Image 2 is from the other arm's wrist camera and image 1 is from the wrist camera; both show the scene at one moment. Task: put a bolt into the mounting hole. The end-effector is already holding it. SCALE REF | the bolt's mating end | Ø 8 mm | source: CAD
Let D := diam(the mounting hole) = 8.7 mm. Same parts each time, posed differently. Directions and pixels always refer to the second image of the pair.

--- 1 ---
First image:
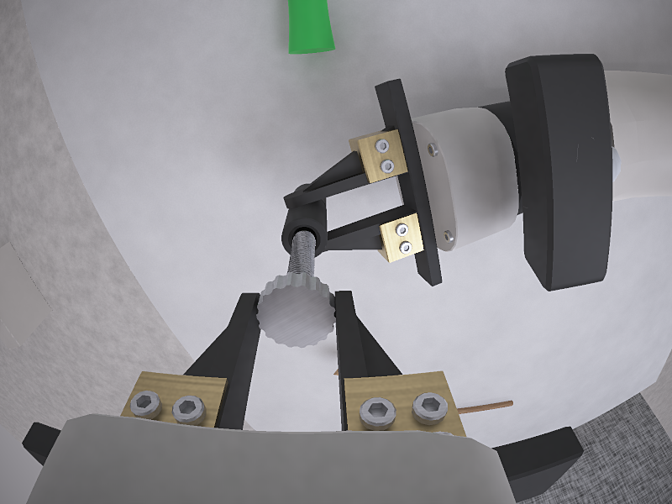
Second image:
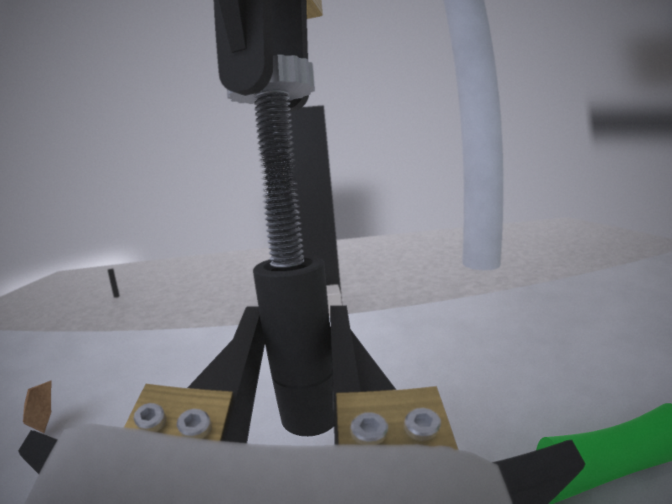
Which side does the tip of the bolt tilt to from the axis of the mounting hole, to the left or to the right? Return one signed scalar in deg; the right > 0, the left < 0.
0
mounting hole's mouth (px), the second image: [288, 263]
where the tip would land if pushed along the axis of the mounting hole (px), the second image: [287, 263]

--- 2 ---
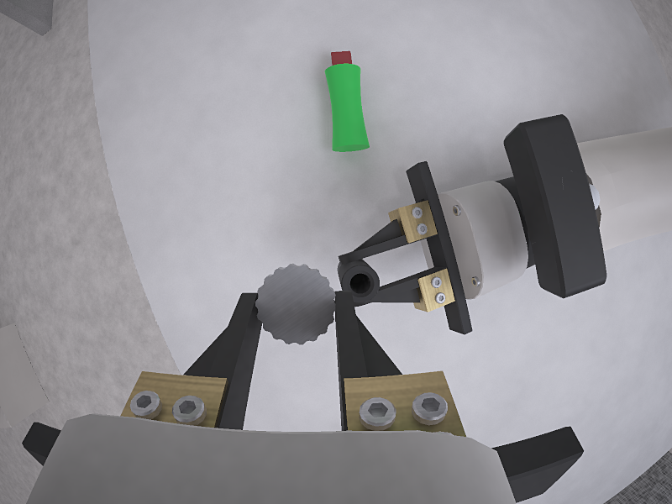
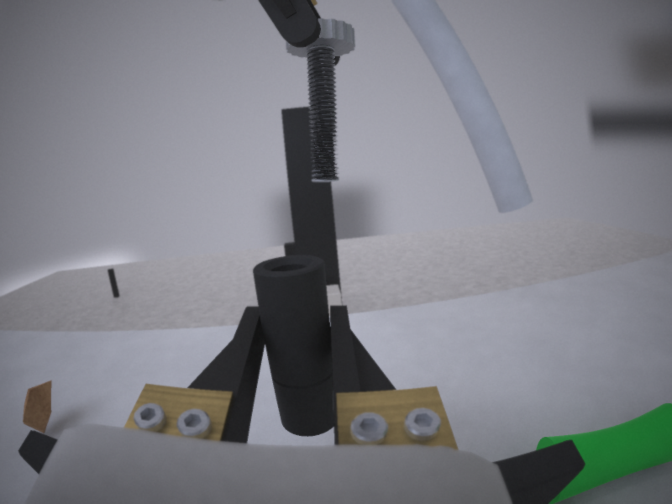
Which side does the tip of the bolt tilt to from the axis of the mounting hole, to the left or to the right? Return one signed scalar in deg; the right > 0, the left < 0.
-2
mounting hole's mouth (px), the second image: [288, 263]
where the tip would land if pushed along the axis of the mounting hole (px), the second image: [330, 241]

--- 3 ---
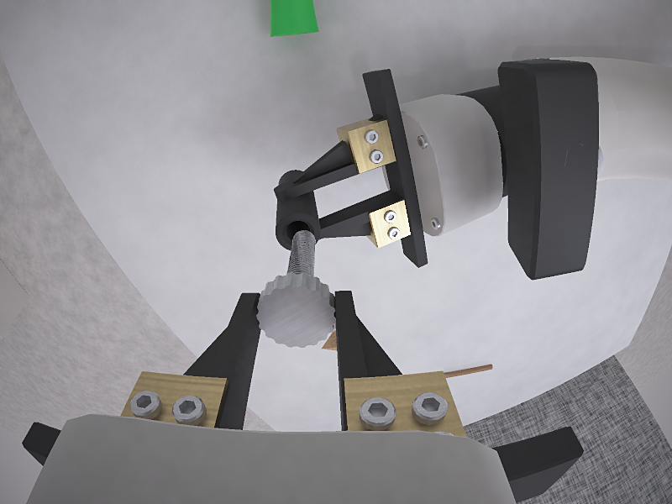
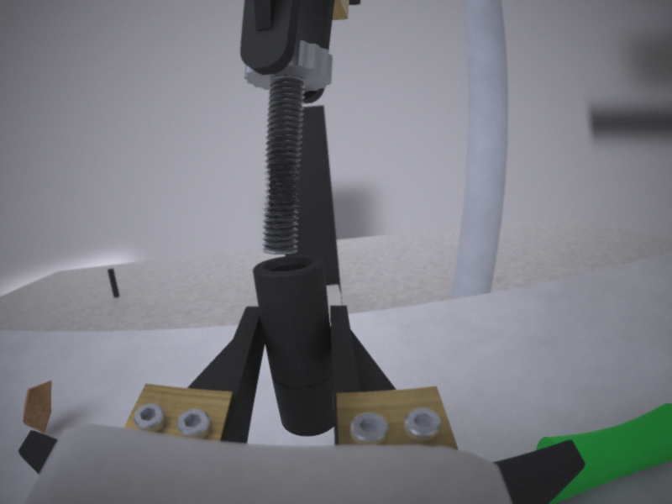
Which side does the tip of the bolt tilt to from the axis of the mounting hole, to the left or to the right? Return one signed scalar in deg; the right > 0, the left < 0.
-8
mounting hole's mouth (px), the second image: [288, 263]
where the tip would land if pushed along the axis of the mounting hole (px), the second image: [281, 266]

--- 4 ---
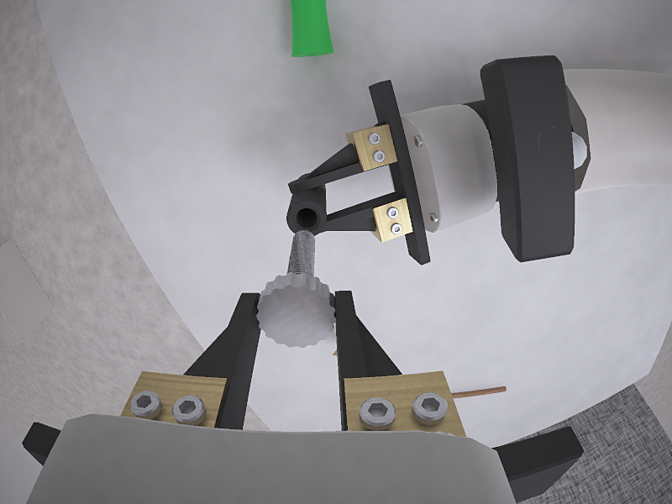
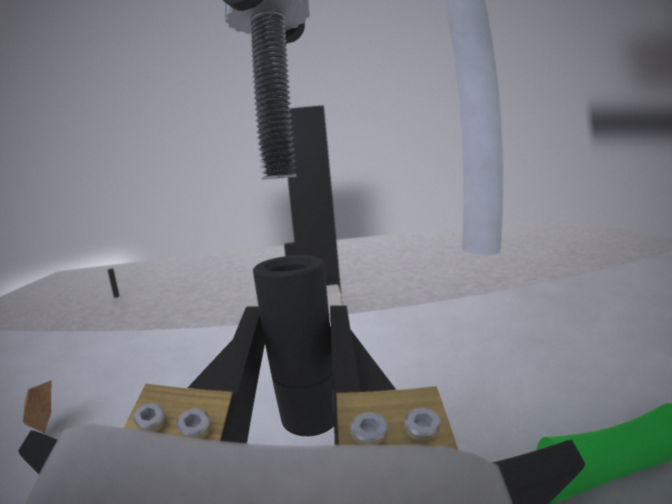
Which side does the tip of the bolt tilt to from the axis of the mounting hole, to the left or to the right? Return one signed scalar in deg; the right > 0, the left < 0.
0
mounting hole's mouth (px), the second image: [288, 263]
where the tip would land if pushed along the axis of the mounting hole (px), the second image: [288, 263]
